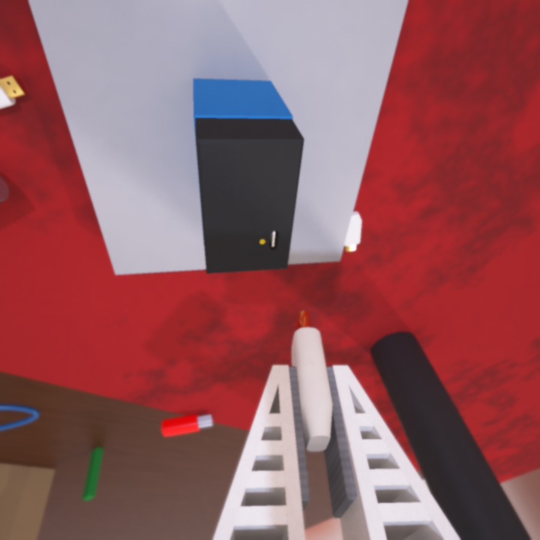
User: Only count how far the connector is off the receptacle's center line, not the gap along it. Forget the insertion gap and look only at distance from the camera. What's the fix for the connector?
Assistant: Move it away from the camera.

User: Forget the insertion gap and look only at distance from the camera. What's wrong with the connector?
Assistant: Too close to the camera.

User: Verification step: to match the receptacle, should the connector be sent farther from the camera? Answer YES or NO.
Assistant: YES

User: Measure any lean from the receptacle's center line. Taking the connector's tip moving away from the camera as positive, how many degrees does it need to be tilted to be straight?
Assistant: -2°

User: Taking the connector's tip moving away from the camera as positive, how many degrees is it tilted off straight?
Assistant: 2°

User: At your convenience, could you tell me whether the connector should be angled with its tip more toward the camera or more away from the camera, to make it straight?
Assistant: Toward

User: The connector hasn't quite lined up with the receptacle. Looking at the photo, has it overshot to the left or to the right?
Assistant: It has overshot to the right.

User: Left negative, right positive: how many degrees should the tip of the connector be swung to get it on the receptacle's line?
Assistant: -7°
